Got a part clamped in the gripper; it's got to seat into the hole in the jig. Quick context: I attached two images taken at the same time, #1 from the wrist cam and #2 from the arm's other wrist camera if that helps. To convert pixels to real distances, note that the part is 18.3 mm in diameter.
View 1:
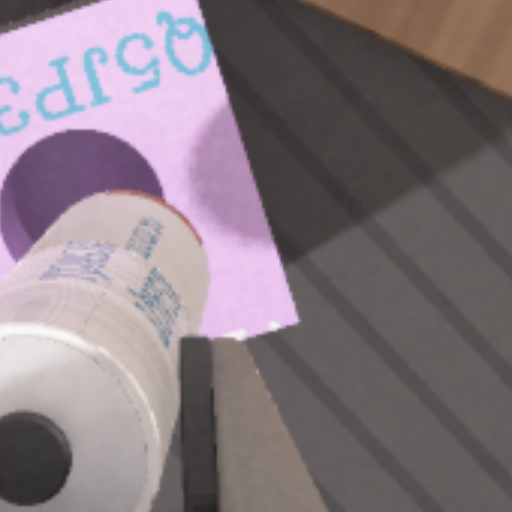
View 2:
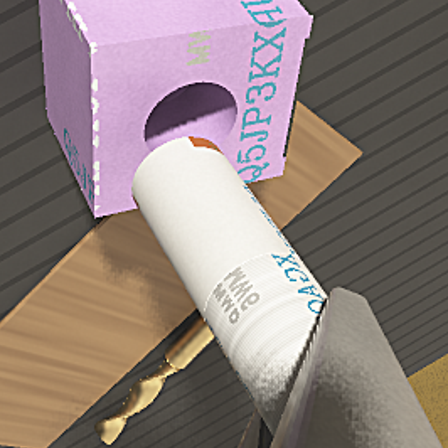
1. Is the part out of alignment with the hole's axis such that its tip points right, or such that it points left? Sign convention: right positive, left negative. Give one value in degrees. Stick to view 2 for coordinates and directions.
-3
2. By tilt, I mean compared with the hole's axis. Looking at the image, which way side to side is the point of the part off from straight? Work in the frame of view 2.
Left
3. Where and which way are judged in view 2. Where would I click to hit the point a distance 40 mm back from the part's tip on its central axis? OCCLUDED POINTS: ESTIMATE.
[279, 330]
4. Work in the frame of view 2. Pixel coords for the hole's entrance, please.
[191, 123]
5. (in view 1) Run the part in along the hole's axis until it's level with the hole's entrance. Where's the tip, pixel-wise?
[126, 258]
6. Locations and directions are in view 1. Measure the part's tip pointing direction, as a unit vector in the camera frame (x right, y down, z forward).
[0.16, -0.13, 0.98]
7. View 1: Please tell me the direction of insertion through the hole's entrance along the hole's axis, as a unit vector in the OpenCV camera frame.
[0.08, -0.13, 0.99]
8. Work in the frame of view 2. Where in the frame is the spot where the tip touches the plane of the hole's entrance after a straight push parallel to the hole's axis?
[158, 142]
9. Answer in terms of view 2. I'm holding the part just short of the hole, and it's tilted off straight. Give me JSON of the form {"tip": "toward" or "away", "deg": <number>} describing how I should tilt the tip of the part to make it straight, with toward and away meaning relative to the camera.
{"tip": "toward", "deg": 3}
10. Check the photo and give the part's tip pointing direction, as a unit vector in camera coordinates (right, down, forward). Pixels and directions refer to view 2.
[-0.47, -0.65, 0.59]
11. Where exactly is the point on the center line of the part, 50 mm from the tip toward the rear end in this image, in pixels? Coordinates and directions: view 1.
[57, 397]
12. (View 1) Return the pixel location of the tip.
[124, 274]
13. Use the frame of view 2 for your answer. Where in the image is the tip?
[178, 177]
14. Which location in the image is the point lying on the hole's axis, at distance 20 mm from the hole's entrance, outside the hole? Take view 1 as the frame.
[70, 242]
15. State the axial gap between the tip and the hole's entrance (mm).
10 mm
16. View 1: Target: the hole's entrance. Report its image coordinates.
[81, 212]
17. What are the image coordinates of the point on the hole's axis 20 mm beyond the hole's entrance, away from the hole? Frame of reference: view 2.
[234, 193]
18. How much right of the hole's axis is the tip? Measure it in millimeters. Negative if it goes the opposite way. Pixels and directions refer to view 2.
-7
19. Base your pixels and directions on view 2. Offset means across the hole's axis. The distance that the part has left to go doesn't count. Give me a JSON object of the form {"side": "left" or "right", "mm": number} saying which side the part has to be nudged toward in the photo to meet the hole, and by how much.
{"side": "right", "mm": 7}
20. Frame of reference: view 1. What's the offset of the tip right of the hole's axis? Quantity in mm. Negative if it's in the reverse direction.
5
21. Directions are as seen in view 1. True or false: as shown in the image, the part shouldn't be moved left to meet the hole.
False
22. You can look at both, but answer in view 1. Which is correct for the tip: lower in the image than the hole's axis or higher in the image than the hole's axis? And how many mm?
Lower, 5 mm
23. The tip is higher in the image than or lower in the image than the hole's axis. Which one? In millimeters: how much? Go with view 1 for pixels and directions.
Lower, 5 mm
